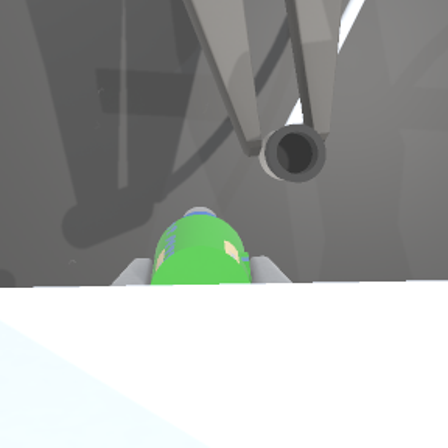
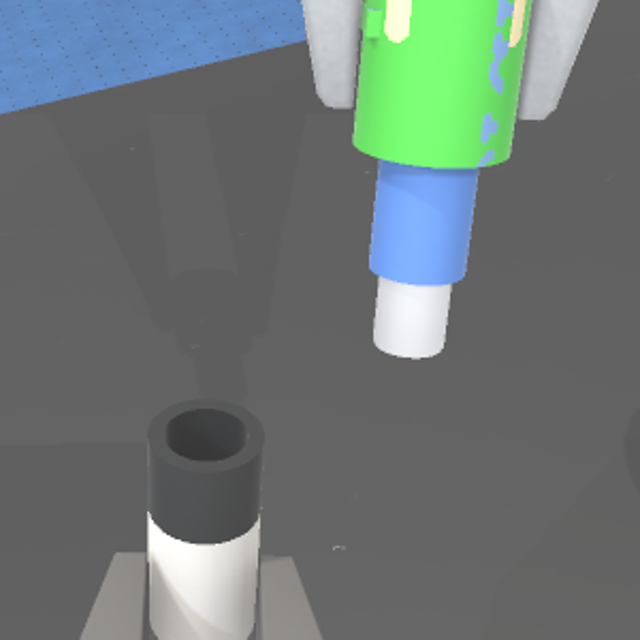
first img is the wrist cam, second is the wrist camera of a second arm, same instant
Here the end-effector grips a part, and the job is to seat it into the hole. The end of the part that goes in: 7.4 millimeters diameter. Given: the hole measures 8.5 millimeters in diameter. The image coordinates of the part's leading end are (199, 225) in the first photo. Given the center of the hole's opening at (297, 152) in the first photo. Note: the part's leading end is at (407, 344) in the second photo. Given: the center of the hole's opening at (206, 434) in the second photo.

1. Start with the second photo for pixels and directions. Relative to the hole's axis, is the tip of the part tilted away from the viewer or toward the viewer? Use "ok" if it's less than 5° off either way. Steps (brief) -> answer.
If it were straight, the part would be seen about 56° from end-on
It's seen about 68° from end-on
Its back end leans 68 - 56 = 12° away from the viewer, so its tip points toward the viewer
Final answer: toward
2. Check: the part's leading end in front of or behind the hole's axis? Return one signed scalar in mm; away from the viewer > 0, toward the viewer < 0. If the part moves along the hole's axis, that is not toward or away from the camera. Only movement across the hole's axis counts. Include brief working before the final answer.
Tip at (407, 344), hole at (206, 434)
Gap along the axis ≈ 3.3 mm
Pushed straight in, it lands at (404, 370)
Its miss has a component of 79.9 px away from the viewer
Scale that way ≈ 5.8 px/mm
Offset = 79.9 / 5.8 = 13.8 mm
Final answer: 13.8
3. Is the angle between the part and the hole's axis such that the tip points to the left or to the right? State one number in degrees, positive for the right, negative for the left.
0
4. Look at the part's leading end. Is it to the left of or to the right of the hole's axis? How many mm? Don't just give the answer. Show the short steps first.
Tip at (407, 344), hole at (206, 434)
Gap along the axis ≈ 3.3 mm
Pushed straight in, it lands at (404, 370)
Its miss has a component of 192.7 px to the right
Scale that way ≈ 9.7 px/mm
Offset = 192.7 / 9.7 = 19.9 mm
Final answer: right, 19.9 mm
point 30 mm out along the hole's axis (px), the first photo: (319, 150)
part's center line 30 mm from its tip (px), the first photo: (200, 277)
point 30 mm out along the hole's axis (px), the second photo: (211, 162)
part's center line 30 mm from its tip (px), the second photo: (441, 57)
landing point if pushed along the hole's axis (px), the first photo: (199, 224)
